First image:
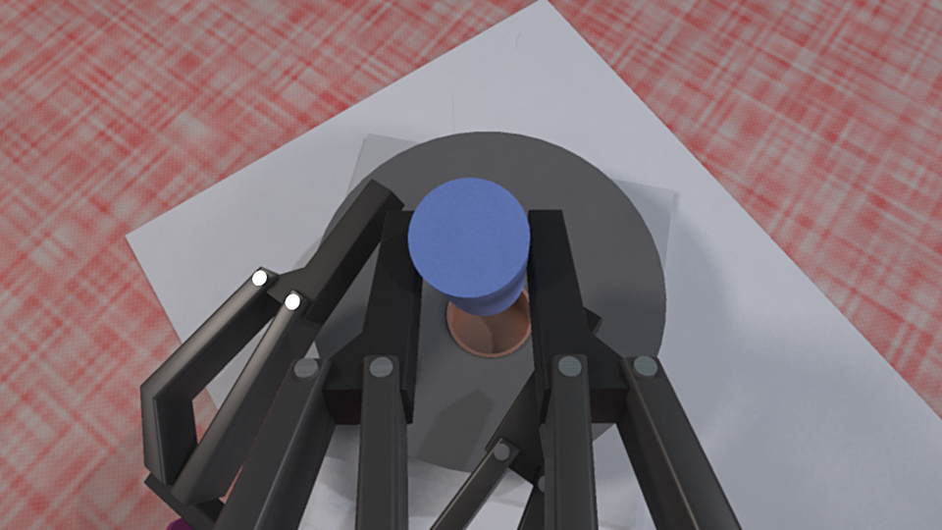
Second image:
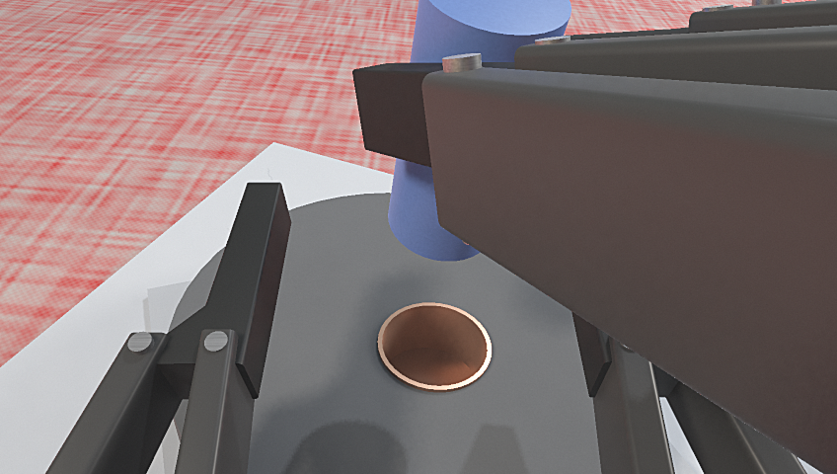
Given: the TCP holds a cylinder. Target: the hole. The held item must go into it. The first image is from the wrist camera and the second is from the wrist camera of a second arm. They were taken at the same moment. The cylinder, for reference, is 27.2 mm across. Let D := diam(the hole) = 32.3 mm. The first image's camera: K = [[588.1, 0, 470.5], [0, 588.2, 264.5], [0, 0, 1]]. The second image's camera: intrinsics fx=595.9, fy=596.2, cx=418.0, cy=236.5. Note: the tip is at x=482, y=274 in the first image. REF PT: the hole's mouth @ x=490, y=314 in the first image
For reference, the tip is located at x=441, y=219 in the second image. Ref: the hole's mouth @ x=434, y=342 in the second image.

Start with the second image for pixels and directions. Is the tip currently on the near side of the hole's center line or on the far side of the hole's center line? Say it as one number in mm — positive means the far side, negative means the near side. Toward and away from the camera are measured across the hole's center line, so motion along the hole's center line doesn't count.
-2.0
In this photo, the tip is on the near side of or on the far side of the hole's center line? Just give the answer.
near side
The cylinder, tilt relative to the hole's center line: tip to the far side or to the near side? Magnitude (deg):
far side, 11°
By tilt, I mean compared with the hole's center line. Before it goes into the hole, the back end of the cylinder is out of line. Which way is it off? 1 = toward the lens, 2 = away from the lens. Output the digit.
1
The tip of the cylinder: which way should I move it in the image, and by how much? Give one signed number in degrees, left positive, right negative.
-4°
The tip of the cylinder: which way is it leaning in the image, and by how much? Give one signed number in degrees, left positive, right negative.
4°
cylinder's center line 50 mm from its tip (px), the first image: x=471, y=245
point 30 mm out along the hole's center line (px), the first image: x=492, y=291
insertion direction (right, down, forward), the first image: [0.01, 0.34, 0.94]
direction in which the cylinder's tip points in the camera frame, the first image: [0.07, 0.15, 0.99]
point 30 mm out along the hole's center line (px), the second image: x=445, y=269
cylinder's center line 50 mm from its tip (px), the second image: x=484, y=43
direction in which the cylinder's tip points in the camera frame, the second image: [-0.14, 0.65, 0.75]
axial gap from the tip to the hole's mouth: 48.0 mm
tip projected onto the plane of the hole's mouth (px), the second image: x=424, y=346
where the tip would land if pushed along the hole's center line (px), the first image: x=481, y=312
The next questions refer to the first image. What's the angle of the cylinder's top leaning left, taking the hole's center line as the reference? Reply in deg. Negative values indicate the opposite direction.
3
